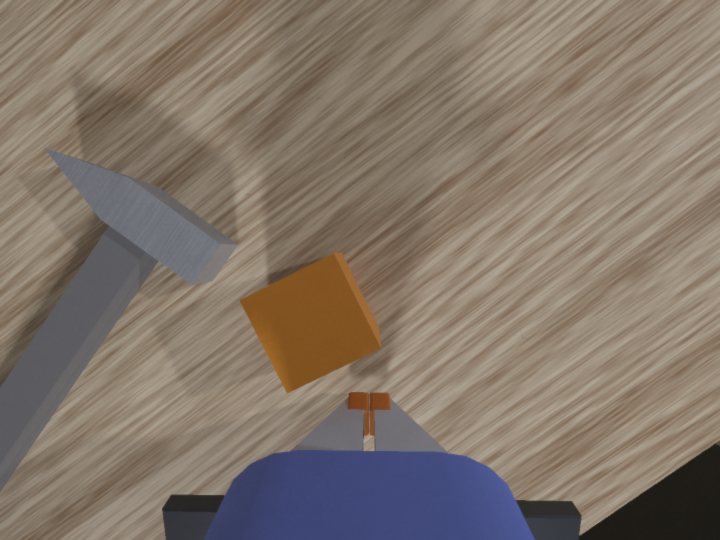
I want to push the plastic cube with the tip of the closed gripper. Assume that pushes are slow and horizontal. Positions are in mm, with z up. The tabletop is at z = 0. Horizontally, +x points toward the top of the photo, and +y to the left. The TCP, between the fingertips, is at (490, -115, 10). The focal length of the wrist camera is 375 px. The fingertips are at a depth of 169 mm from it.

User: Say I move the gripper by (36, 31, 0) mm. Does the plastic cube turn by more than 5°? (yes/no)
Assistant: yes
